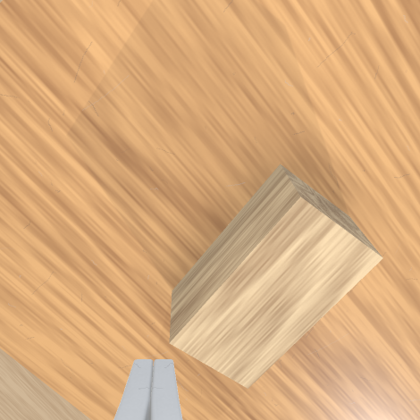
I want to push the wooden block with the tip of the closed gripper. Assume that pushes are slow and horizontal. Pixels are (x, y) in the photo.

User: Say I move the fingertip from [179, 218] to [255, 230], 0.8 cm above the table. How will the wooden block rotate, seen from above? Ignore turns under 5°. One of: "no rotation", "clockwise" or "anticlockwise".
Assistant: clockwise
